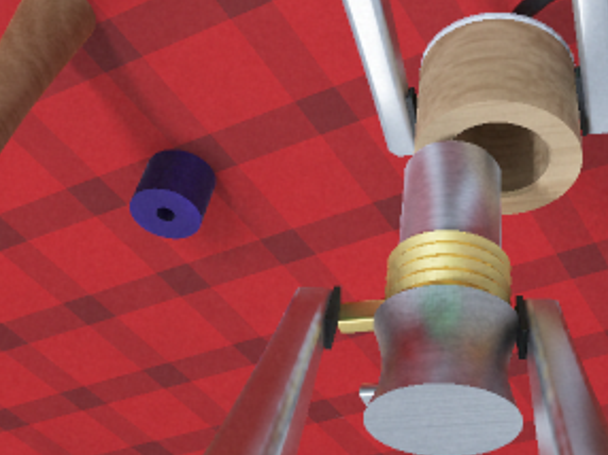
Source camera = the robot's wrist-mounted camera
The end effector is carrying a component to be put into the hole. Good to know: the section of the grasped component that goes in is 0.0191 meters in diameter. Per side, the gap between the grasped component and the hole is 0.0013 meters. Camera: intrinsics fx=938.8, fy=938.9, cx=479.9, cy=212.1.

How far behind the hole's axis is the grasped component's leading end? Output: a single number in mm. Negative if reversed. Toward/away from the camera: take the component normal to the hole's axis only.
-4.3
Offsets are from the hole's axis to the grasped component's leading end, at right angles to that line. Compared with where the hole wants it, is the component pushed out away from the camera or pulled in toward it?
Pulled in
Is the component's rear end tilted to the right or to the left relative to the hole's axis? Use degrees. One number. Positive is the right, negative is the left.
0
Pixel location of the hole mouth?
[497, 161]
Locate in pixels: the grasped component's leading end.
[453, 172]
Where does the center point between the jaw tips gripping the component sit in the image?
[428, 304]
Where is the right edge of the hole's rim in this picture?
[549, 162]
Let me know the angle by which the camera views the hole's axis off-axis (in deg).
48°
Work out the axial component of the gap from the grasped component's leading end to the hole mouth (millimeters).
6.8 mm
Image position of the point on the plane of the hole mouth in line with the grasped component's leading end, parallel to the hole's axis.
[454, 147]
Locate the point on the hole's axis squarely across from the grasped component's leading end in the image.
[497, 186]
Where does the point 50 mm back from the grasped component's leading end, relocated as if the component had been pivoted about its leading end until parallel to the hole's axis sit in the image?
[444, 397]
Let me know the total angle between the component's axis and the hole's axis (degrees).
0°
